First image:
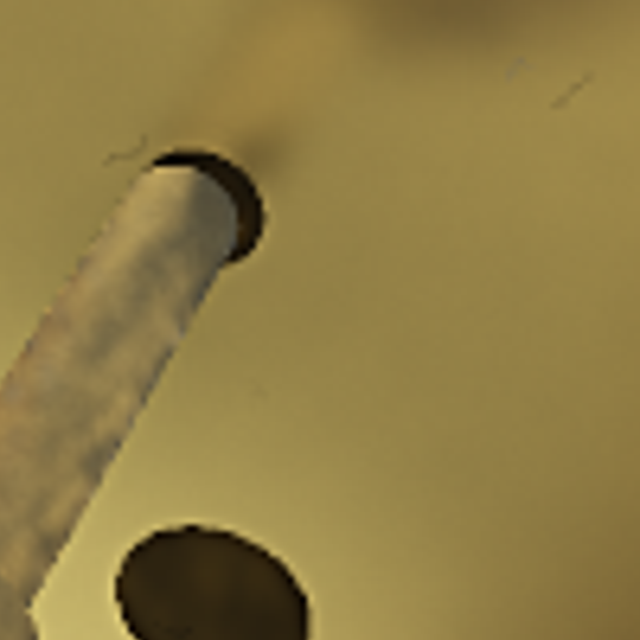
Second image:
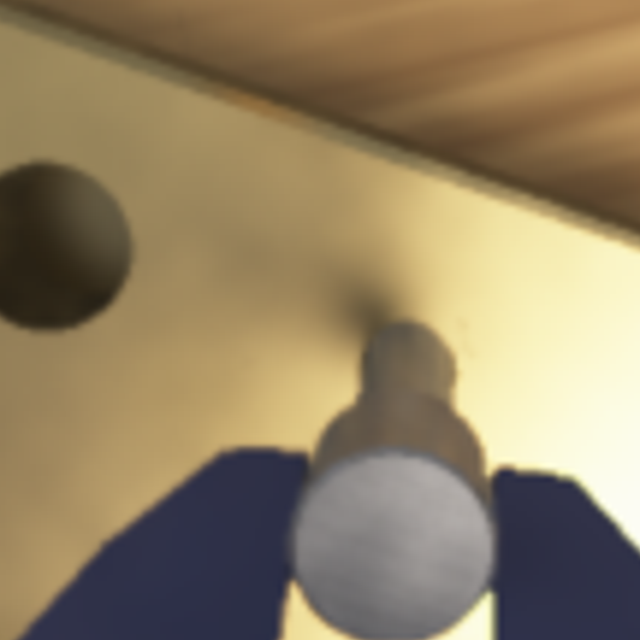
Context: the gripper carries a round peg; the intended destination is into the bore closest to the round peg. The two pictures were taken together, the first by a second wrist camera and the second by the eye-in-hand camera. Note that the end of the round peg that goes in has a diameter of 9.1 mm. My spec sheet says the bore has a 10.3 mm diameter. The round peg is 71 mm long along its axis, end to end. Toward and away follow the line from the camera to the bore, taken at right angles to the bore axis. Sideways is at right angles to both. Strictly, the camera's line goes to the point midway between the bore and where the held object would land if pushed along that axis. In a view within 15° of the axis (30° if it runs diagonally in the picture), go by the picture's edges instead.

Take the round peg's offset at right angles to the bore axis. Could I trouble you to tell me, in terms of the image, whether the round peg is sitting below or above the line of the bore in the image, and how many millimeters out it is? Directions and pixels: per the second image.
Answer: Above, 1.2 mm
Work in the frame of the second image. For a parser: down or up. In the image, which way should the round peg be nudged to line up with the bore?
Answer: down
